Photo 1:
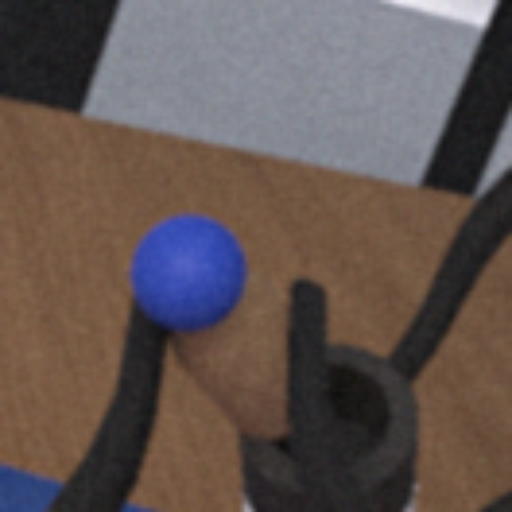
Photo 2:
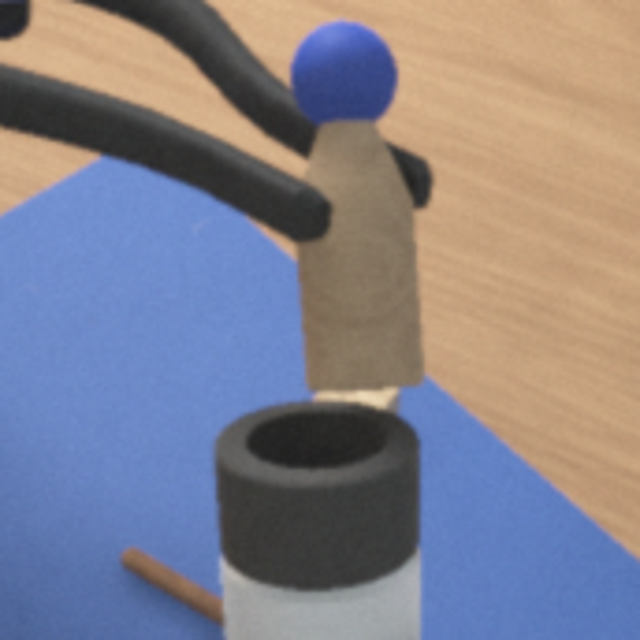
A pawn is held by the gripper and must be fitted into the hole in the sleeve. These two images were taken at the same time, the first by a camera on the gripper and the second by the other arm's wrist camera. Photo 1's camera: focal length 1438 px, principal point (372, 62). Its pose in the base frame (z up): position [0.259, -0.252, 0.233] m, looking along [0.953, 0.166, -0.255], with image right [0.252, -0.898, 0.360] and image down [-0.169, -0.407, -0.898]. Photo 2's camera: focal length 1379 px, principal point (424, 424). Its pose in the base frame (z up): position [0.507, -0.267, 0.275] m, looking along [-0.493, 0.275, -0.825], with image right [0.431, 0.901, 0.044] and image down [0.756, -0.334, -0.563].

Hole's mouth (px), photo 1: (328, 414)
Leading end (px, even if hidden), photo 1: (273, 386)
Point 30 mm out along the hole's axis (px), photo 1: (325, 257)
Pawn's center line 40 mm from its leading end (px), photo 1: (176, 255)
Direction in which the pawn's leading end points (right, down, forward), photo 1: [0.20, 0.53, 0.83]
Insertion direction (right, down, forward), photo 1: [-0.01, 0.76, 0.65]
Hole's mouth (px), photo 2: (316, 438)
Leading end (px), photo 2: (366, 388)
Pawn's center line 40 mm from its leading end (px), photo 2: (341, 37)
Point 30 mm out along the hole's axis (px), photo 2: (307, 178)
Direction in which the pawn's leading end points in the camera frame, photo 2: [0.07, 1.00, 0.07]
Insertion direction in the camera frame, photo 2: [0.00, 0.91, 0.41]
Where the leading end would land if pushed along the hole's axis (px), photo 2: (366, 423)
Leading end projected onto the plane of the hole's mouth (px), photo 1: (274, 407)
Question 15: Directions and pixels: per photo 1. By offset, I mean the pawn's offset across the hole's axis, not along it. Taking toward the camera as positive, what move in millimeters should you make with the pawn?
1.5 mm
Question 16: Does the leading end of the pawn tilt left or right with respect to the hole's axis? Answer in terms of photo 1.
Right
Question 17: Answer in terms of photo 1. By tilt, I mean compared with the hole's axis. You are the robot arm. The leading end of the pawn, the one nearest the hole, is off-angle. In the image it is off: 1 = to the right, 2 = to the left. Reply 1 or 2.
1
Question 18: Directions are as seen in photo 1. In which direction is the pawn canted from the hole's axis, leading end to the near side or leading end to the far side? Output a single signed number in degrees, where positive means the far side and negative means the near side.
16
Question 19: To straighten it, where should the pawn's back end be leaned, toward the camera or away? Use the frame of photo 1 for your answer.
It should be leaned away from the camera.
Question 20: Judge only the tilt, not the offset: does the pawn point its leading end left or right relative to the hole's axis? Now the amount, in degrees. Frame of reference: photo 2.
Right, 3 deg
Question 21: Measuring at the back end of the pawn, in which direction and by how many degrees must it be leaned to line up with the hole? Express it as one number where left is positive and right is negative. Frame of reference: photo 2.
-3°
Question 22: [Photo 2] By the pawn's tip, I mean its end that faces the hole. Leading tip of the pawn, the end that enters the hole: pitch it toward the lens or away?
Away
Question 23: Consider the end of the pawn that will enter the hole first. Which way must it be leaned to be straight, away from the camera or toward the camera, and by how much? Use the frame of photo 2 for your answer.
Away from the camera, 20°
